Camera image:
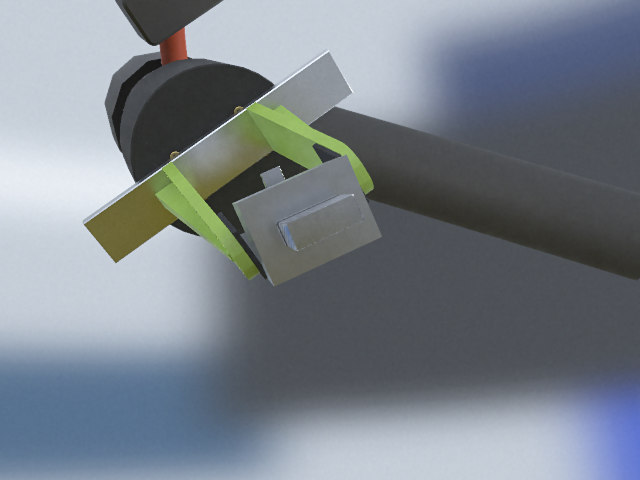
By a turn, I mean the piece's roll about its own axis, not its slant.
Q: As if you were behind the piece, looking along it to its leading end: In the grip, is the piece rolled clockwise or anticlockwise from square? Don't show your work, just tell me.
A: anticlockwise
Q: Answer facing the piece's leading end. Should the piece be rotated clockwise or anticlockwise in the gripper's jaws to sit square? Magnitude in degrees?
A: 12° anticlockwise
